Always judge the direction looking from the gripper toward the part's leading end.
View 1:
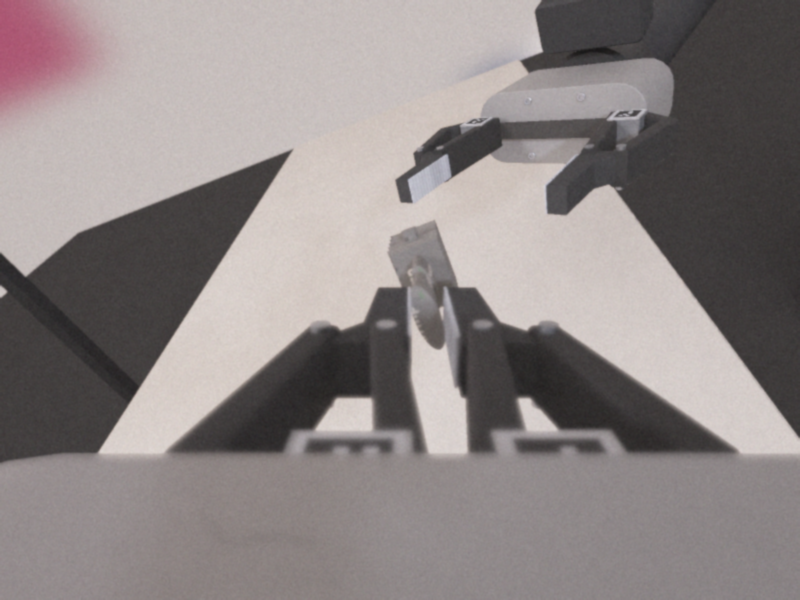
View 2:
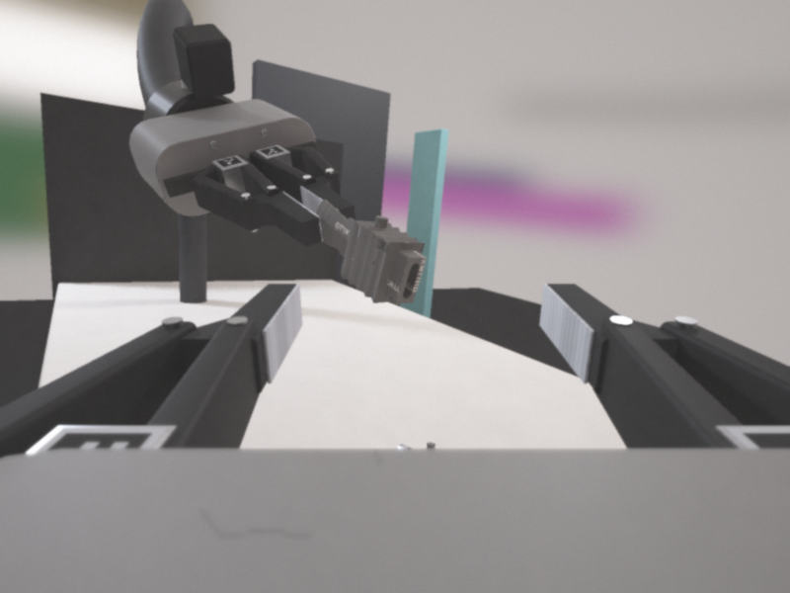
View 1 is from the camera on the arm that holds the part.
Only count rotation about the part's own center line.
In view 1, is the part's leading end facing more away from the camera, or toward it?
away
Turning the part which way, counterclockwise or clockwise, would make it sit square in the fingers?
clockwise
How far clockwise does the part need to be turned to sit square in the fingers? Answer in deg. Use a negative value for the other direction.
+21.3
